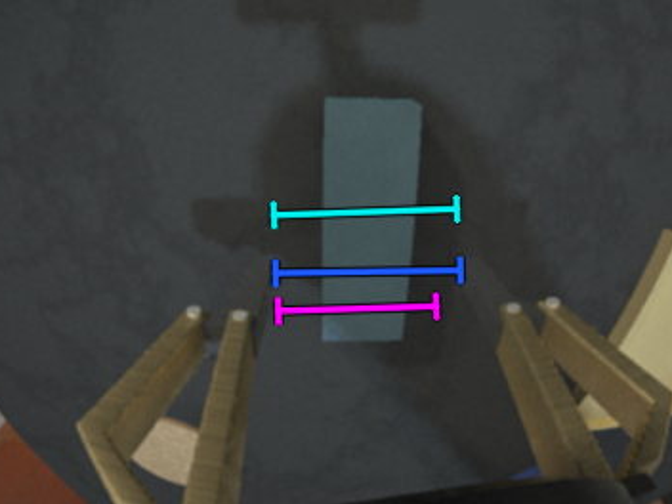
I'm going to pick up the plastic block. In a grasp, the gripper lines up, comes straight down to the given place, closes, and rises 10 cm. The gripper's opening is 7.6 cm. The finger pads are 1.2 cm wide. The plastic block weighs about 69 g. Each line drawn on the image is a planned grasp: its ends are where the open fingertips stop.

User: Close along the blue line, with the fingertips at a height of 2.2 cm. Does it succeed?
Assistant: No.
